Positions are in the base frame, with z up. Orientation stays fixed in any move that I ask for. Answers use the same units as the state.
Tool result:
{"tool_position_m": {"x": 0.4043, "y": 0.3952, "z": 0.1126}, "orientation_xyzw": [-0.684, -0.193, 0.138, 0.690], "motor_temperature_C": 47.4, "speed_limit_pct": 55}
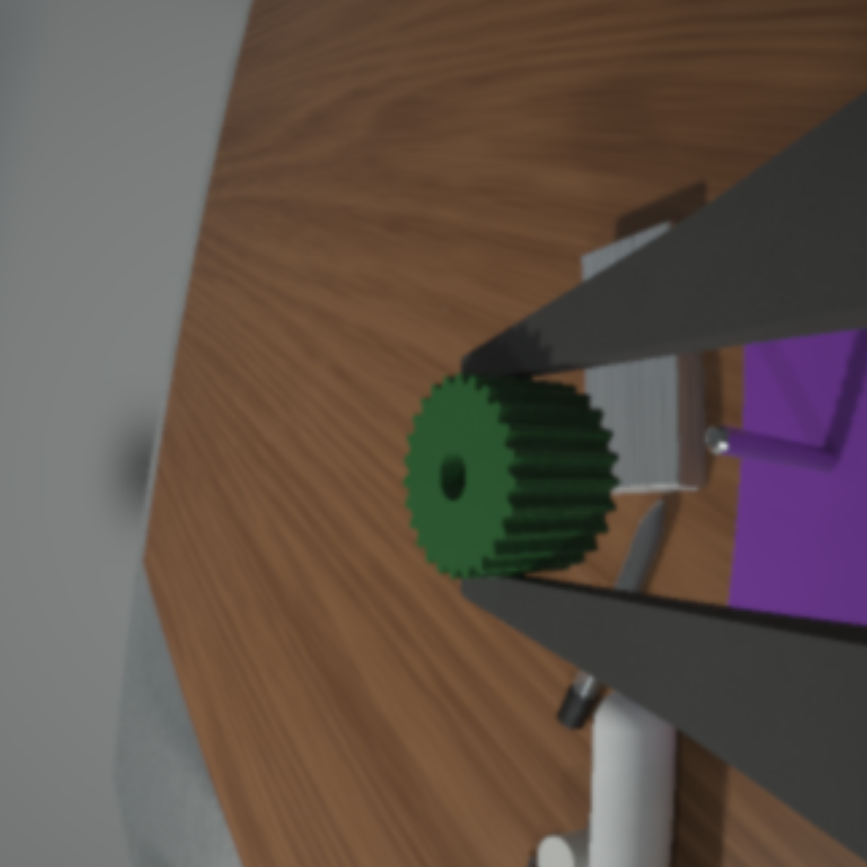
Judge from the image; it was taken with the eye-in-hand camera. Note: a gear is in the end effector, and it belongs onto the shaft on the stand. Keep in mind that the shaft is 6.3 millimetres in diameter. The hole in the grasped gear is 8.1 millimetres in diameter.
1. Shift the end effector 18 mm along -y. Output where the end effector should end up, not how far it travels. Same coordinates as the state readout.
{"x": 0.4043, "y": 0.3772, "z": 0.1126}

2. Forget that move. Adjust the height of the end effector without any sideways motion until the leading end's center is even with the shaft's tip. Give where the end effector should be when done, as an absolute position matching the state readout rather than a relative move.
{"x": 0.4043, "y": 0.3952, "z": 0.0675}

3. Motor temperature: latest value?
47.4 C
